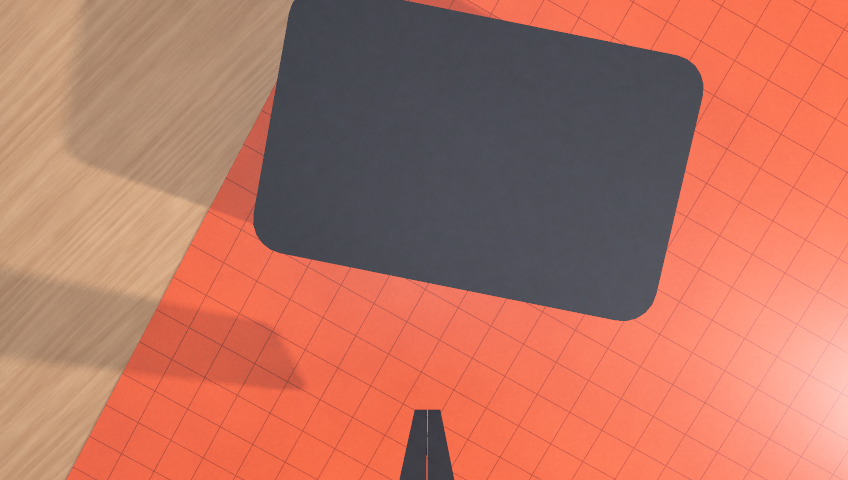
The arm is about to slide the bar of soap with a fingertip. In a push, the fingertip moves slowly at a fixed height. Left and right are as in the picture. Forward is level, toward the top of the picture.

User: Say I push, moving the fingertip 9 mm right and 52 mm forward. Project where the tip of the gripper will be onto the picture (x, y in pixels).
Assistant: (463, 223)

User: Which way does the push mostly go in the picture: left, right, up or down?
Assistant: up

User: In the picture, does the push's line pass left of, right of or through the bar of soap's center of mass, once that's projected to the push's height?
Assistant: Through it

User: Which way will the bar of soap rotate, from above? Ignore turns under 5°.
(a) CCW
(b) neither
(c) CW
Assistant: b
